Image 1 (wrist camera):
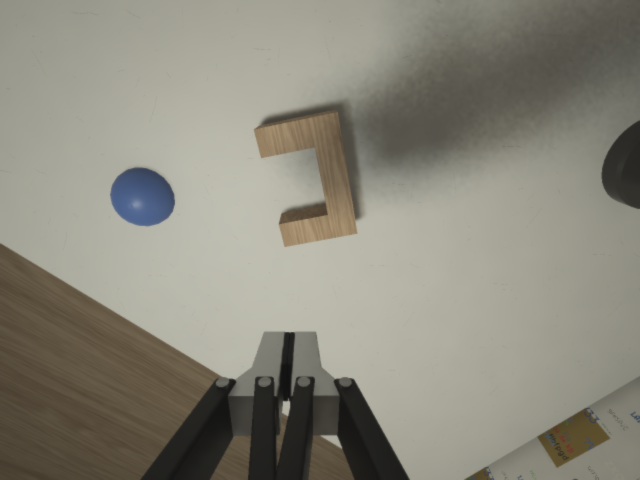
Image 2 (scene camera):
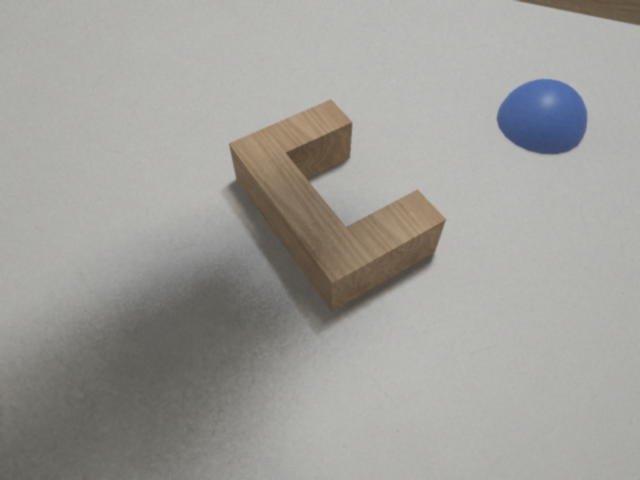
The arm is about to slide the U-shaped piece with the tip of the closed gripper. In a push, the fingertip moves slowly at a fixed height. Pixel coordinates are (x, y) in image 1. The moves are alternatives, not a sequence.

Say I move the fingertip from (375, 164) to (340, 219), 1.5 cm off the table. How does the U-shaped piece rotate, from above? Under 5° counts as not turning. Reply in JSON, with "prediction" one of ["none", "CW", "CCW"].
{"prediction": "CW"}

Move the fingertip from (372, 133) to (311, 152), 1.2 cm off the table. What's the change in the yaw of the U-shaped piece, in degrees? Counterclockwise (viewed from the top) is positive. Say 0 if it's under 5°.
28

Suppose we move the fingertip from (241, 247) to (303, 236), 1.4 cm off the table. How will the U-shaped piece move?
It slides, and turns counterclockwise by about 20° (seen from above).

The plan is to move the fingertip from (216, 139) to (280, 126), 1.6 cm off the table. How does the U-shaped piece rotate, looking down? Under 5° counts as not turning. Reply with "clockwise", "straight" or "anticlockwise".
clockwise

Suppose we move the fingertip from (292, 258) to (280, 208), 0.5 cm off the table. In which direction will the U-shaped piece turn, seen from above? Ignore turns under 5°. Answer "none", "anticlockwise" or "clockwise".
clockwise

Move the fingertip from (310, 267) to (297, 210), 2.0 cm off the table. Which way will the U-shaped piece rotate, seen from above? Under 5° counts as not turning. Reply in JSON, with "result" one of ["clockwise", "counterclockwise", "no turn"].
{"result": "clockwise"}
